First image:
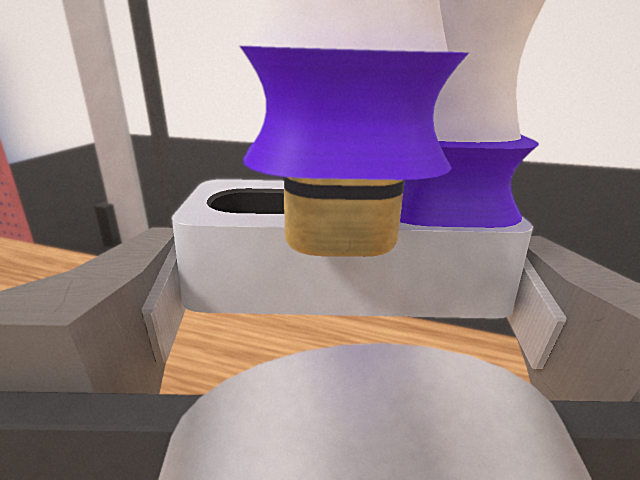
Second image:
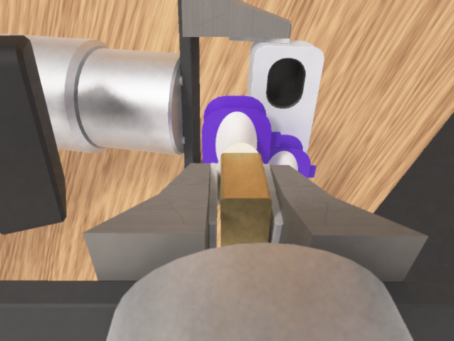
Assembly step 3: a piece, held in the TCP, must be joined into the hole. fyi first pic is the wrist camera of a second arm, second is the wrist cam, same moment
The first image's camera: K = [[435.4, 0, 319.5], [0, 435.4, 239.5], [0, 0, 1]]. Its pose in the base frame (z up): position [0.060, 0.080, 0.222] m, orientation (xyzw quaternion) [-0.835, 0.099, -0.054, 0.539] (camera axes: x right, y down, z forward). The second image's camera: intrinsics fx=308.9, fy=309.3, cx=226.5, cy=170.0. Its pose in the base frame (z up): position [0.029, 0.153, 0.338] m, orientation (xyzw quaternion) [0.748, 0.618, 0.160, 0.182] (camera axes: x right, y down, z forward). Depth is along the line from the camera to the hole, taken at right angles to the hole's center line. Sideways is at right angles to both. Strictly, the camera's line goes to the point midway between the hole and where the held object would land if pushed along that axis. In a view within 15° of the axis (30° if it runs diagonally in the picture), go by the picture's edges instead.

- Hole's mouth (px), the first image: [260, 200]
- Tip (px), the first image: [340, 240]
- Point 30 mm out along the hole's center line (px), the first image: [256, 59]
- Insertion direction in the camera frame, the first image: [-0.03, 0.91, 0.40]
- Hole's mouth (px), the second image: [285, 84]
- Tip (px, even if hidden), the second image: [233, 118]
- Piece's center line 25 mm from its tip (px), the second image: [235, 139]
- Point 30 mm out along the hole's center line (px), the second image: [299, 104]
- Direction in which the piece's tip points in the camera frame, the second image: [-0.02, -0.51, 0.86]
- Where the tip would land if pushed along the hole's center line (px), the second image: [233, 117]
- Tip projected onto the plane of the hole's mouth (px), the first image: [340, 245]
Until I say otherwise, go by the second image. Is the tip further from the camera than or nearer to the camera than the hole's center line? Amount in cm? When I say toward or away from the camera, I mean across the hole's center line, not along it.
0.60 cm further
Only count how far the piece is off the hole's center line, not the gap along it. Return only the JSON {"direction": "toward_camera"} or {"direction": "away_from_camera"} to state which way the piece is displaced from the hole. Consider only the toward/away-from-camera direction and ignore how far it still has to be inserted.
{"direction": "away_from_camera"}
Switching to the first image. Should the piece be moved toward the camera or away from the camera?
away from the camera
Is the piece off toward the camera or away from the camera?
toward the camera
